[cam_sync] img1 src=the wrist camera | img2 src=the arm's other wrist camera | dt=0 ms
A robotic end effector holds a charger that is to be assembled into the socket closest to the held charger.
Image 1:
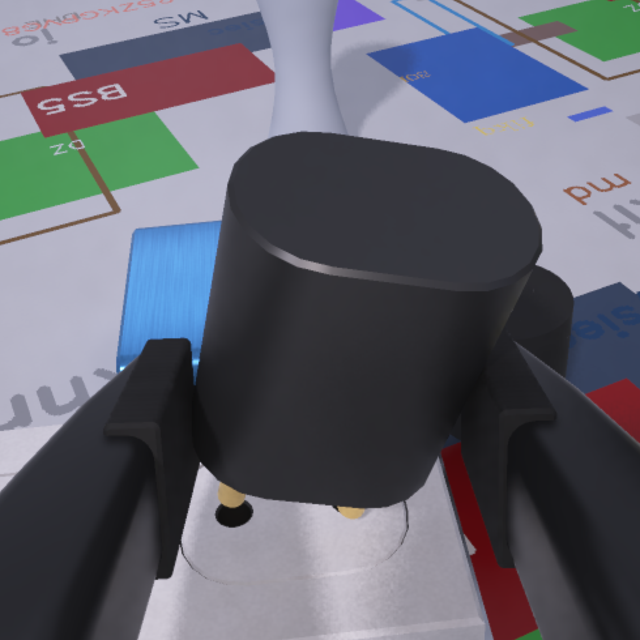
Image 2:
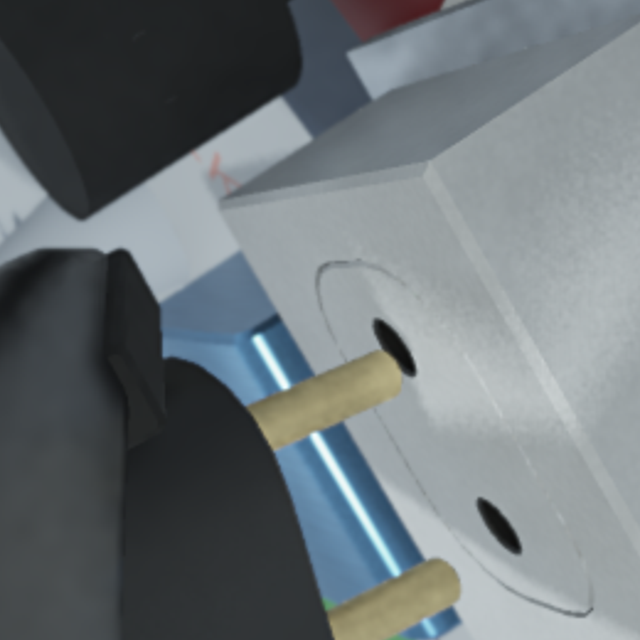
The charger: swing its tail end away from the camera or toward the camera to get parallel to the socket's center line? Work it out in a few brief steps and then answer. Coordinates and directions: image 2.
If it were straight, the charger would be seen about 74° from end-on
It's seen about 57° from end-on
Its tail end leans 74 - 57 = 17° toward the camera, so its leading end points away from the camera
Answer: Away

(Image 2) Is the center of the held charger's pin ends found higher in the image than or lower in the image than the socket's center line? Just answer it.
Lower

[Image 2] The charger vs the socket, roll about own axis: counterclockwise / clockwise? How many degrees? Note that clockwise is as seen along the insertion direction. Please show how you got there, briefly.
Across its leading end, its midline runs from [382, 348] to [454, 600]
Matched to the socket, that would run from [376, 349] to [461, 601]
So it's rolled about 5° clockwise
Answer: Clockwise, 5 deg

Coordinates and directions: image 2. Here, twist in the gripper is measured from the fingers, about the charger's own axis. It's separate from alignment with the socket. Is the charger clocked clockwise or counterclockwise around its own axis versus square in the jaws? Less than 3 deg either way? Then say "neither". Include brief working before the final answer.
Across its leading end, its midline runs from [382, 348] to [454, 600]
Square in the fingers, that would run from [381, 348] to [456, 600]
So it's rolled about 1° clockwise
Answer: neither

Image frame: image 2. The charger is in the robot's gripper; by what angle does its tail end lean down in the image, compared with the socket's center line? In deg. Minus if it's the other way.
-8

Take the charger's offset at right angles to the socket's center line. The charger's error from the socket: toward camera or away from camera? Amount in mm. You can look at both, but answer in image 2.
Toward camera, 3.8 mm.

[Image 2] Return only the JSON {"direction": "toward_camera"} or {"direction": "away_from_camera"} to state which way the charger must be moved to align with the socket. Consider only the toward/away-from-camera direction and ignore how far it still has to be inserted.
{"direction": "away_from_camera"}
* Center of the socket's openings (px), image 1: [292, 506]
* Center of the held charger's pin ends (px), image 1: [291, 502]
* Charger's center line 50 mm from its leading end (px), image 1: [360, 290]
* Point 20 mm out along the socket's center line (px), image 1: [282, 415]
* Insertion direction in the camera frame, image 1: [0.07, 0.82, 0.57]
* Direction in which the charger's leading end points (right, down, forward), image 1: [-0.18, 0.67, 0.72]
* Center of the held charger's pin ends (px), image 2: [419, 476]
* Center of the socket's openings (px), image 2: [447, 438]
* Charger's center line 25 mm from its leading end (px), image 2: [178, 590]
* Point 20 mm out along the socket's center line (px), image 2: [265, 564]
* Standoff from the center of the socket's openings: 5.3 mm
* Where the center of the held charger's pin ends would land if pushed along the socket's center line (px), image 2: [467, 442]
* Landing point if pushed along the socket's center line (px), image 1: [293, 525]

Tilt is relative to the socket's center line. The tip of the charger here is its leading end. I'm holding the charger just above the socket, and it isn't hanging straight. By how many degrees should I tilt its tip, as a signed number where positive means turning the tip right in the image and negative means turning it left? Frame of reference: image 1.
13°

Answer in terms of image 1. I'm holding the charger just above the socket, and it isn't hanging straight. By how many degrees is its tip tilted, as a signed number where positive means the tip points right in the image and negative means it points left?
-13°

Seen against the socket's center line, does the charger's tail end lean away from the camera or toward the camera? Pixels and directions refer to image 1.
Toward

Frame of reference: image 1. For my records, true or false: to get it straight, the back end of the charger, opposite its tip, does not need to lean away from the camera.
False
